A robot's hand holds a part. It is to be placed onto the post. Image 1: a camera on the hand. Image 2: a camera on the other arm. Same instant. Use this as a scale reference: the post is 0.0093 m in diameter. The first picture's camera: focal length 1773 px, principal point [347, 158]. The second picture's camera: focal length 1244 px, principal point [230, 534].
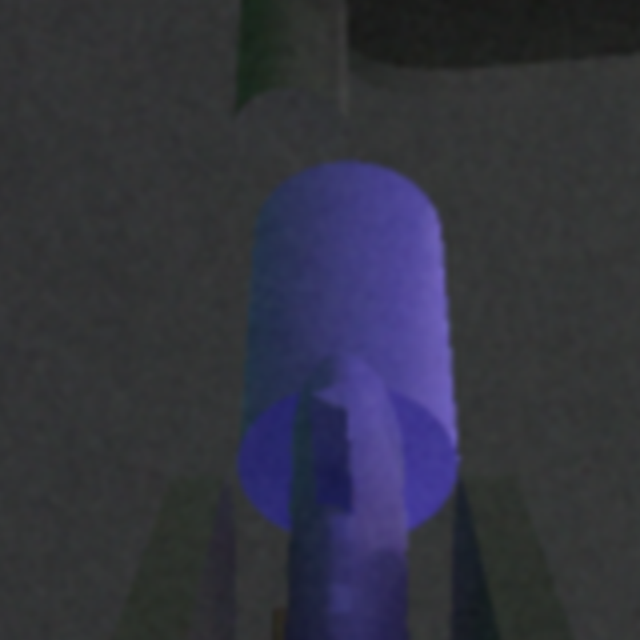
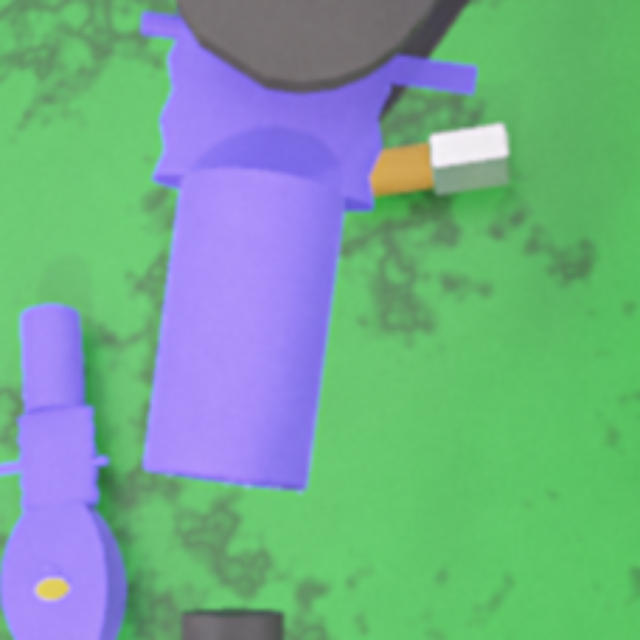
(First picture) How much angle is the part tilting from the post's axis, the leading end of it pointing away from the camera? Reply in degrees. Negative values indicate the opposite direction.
8

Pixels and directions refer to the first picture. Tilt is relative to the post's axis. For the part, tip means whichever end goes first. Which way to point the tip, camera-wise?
Toward the camera.

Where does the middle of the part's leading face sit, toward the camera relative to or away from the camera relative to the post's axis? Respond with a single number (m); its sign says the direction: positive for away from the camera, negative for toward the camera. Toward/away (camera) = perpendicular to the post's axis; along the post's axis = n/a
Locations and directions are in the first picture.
0.0004

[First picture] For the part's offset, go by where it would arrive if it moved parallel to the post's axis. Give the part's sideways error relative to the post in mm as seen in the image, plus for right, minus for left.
+4.4 mm

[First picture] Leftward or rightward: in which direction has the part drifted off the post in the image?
Rightward

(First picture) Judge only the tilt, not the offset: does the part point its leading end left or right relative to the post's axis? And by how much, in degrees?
Right, 1 deg

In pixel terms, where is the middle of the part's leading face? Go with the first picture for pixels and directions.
[347, 236]

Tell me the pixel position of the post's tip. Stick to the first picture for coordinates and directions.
[291, 131]

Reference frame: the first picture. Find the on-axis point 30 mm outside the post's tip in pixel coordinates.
[287, 422]

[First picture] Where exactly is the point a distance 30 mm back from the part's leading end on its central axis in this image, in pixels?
[347, 527]

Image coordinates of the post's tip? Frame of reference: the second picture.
[232, 612]

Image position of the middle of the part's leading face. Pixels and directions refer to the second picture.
[224, 480]

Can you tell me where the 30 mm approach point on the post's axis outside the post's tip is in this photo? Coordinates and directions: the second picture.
[231, 273]

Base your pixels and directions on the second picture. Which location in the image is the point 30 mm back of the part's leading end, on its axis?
[271, 130]

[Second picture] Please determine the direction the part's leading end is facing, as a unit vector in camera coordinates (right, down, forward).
[-0.13, 0.99, 0.02]

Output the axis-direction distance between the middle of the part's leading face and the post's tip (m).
0.0116 m

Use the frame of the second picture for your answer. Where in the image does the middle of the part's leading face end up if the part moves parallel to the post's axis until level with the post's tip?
[225, 616]

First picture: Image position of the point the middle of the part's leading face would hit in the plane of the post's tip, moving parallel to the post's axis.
[345, 135]
